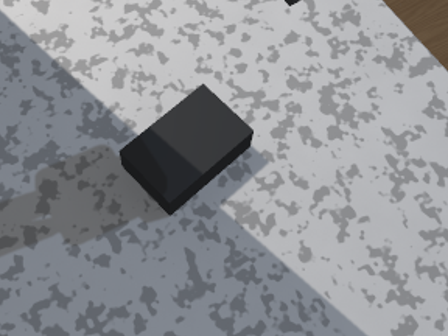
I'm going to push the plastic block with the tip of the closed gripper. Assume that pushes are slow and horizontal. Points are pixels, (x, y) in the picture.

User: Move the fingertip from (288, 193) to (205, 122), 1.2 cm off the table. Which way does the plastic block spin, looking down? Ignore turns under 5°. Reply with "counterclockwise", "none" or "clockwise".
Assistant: counterclockwise
